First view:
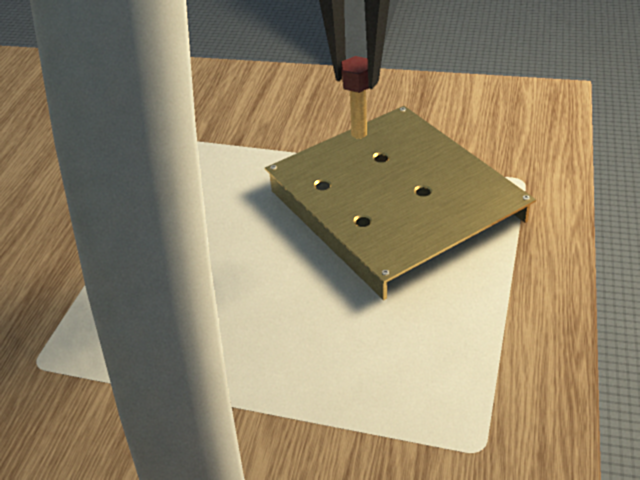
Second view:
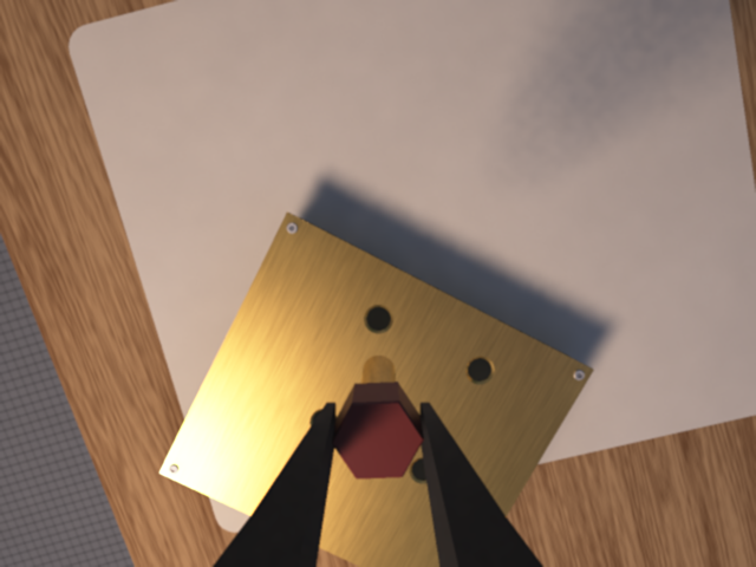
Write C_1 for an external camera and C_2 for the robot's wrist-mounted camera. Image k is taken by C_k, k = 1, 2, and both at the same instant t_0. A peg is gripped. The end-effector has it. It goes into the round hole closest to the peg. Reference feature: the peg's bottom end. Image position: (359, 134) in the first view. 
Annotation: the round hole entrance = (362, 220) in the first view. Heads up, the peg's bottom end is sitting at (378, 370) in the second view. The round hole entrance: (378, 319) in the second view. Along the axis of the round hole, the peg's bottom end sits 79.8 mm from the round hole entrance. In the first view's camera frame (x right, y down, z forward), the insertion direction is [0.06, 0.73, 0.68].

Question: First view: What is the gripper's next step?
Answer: It's lined up and straight, so guide it straight in.
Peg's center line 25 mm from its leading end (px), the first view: (358, 104)
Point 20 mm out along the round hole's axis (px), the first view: (362, 200)
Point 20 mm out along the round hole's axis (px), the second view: (378, 329)
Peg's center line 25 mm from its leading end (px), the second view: (378, 396)
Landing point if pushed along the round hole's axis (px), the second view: (378, 318)
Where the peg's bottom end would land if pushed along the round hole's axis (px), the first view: (362, 221)
